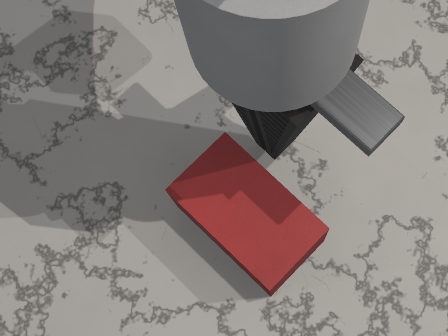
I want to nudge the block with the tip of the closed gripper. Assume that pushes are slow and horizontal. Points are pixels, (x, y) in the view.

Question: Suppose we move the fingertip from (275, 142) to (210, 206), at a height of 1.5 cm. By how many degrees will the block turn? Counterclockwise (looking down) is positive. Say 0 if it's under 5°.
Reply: 40
